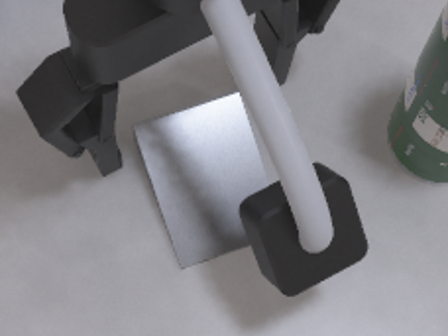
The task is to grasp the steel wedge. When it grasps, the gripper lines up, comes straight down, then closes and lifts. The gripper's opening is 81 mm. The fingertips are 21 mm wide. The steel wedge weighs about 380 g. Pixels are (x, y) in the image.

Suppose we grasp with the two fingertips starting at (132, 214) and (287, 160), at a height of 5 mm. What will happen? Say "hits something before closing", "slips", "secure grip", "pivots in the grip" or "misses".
secure grip
